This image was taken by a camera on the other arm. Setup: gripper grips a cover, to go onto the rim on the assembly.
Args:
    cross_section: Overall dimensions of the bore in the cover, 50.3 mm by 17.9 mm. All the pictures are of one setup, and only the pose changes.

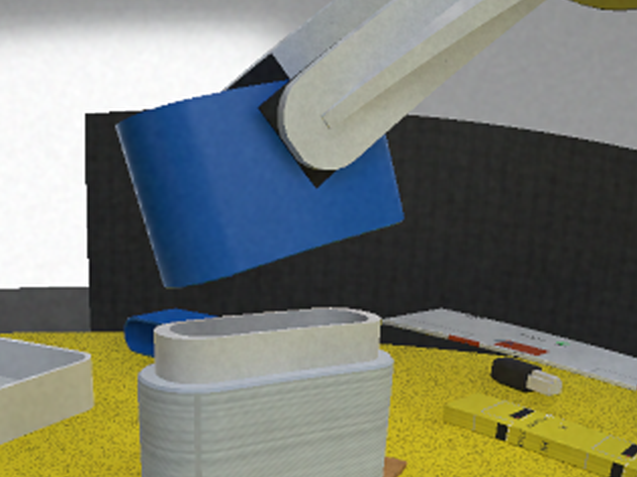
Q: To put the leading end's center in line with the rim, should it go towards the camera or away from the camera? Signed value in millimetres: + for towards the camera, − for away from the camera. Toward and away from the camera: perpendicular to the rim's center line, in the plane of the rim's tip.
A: 6

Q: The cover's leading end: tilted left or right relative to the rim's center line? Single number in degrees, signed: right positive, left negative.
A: 16

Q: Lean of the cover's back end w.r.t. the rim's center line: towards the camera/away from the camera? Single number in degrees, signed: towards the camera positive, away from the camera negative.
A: 1

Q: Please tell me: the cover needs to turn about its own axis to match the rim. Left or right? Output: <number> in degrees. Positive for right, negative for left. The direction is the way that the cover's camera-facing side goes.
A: -1

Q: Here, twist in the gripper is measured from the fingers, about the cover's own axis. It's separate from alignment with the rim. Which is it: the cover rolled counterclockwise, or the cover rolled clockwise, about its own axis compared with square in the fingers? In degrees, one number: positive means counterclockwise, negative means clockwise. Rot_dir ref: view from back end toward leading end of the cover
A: 1

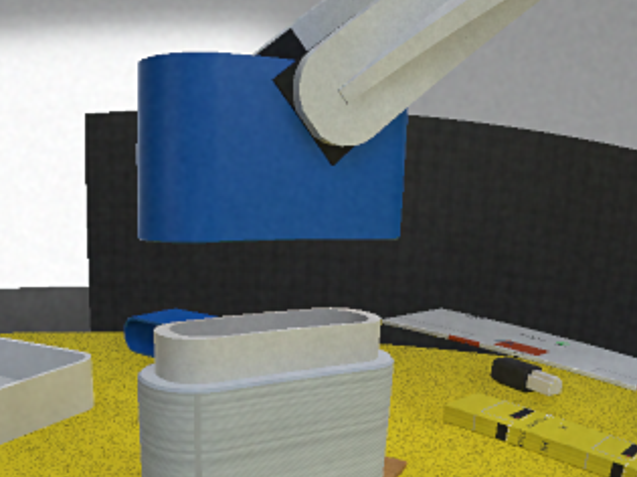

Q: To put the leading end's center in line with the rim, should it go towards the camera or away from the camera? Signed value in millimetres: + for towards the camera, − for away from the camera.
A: 0

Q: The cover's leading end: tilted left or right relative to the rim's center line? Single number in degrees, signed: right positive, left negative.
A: 0

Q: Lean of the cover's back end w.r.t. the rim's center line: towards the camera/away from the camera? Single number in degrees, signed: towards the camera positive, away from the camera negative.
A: 0

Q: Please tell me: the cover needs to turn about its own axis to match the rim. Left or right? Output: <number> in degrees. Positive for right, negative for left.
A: 0

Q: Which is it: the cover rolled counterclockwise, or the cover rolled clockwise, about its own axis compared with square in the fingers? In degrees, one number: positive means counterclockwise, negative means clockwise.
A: 0

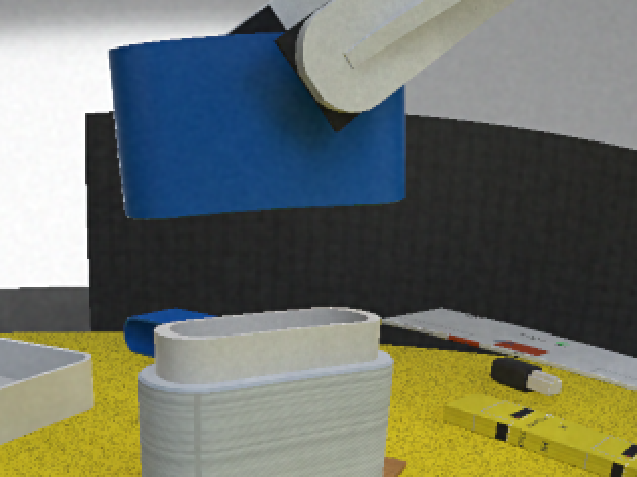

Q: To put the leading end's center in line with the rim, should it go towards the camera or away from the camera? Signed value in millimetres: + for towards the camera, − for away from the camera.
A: 3

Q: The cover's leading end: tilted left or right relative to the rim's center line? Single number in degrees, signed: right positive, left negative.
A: 4

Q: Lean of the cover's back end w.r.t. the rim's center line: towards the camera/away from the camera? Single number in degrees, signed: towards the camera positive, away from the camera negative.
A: 8

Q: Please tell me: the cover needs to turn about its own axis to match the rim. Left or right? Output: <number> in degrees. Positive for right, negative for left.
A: 25

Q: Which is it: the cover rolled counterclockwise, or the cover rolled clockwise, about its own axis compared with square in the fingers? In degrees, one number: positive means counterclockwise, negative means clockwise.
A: -25

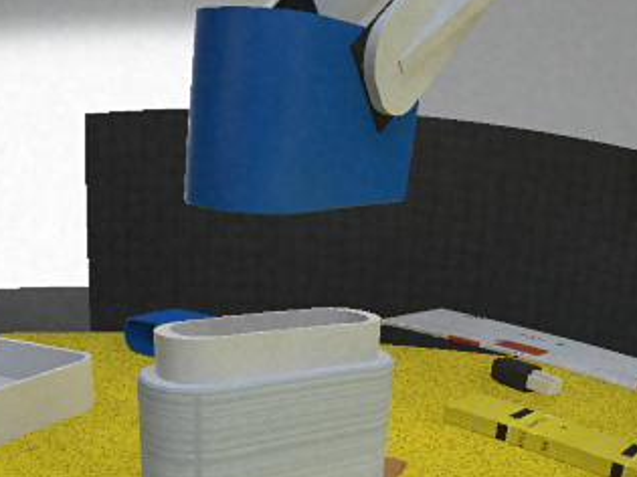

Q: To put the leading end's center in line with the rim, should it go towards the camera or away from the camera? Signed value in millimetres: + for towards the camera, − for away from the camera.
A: -3

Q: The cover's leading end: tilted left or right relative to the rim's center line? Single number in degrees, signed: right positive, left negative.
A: -3

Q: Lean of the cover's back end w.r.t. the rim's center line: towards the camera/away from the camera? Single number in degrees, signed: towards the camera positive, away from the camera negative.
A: 7

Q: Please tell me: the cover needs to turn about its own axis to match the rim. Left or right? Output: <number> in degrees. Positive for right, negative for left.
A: -22

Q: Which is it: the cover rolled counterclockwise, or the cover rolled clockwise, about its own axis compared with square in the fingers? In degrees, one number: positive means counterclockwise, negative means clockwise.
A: -1

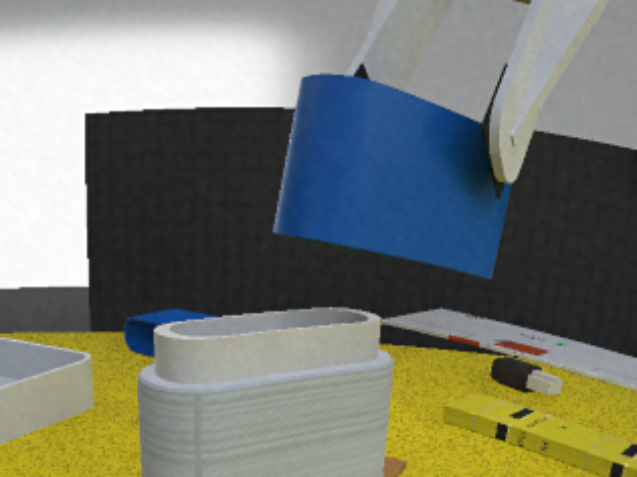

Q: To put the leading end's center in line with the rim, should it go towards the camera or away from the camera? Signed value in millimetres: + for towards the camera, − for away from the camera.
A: 16

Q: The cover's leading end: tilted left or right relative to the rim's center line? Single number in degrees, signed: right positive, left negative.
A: -8

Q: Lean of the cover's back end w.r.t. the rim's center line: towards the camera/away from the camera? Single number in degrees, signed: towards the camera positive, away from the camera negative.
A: -6

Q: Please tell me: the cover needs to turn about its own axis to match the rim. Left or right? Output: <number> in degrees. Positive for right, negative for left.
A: 2

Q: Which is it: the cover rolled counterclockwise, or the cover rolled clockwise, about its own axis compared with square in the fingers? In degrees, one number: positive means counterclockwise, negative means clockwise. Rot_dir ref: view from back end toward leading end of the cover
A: -27

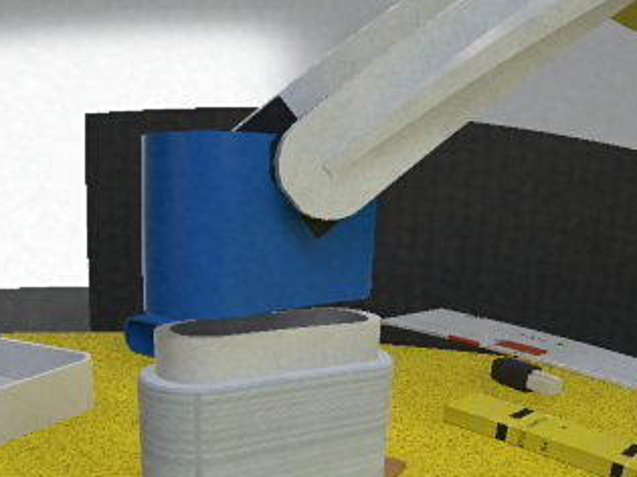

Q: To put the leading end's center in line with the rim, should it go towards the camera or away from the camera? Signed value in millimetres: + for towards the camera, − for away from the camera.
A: 4

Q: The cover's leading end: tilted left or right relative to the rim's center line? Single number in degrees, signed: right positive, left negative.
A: 0

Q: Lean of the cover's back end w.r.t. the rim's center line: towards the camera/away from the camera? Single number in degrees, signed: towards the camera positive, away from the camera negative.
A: 0

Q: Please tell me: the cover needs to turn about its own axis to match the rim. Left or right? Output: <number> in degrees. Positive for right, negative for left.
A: -15

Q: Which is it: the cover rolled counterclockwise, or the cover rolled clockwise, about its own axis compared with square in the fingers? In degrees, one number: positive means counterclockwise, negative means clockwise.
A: 24

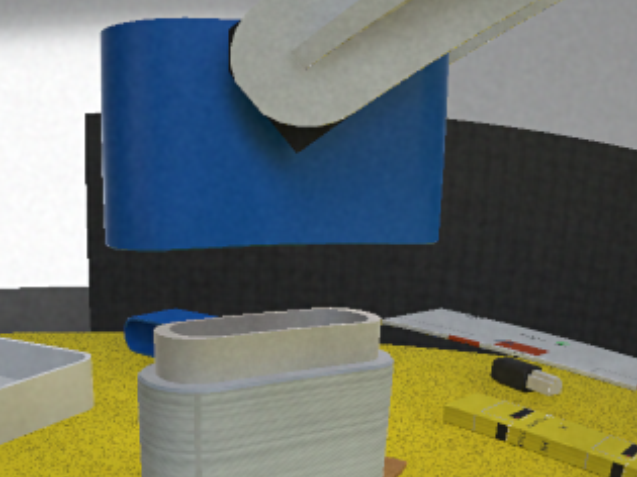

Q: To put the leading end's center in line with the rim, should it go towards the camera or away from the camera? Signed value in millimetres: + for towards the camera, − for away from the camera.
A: -24

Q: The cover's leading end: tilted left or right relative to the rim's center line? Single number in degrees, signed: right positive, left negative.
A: 1

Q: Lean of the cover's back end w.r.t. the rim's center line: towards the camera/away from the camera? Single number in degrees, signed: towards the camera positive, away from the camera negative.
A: 2

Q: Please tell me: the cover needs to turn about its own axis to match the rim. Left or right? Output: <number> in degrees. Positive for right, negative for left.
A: 11

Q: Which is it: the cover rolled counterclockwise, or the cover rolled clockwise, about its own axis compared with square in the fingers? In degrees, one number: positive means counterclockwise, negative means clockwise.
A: 28
